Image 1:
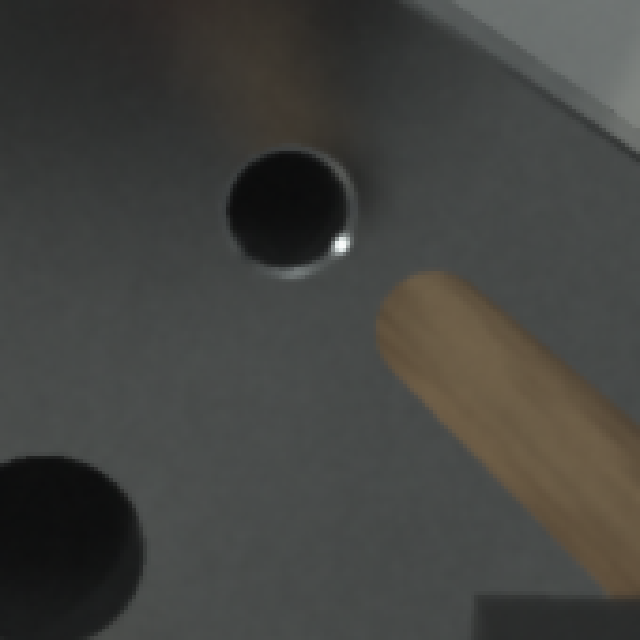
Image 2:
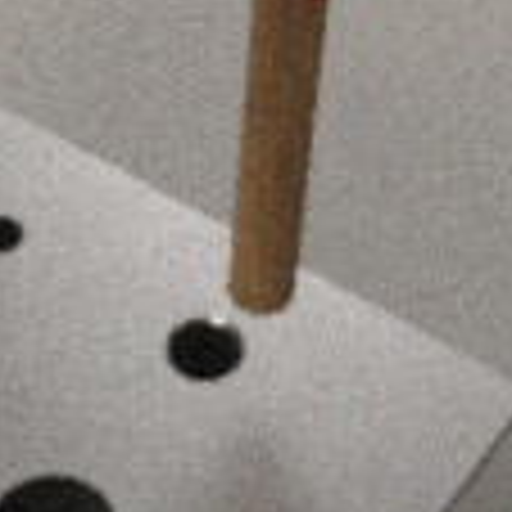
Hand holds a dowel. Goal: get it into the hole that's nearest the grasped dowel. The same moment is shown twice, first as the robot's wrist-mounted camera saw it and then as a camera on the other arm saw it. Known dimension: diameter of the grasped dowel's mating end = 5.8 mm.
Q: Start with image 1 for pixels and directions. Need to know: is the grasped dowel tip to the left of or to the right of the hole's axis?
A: right
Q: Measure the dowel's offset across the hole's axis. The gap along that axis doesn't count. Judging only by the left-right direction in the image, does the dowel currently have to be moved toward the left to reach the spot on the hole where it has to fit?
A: Yes
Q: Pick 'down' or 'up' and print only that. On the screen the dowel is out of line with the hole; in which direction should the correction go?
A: up
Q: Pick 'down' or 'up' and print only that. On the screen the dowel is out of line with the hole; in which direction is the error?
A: down
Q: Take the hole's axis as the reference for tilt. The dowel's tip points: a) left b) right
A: a
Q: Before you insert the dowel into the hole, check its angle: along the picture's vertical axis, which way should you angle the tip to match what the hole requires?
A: Up
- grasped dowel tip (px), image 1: [434, 328]
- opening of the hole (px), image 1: [288, 211]
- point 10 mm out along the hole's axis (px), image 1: [328, 268]
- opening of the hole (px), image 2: [205, 348]
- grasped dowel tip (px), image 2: [261, 290]
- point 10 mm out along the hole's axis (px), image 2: [205, 282]
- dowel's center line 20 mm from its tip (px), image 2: [277, 133]
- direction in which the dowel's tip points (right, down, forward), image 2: [-0.08, 0.65, 0.75]
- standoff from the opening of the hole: 12.1 mm
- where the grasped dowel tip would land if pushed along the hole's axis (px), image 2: [258, 371]
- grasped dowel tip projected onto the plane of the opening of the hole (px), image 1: [377, 256]
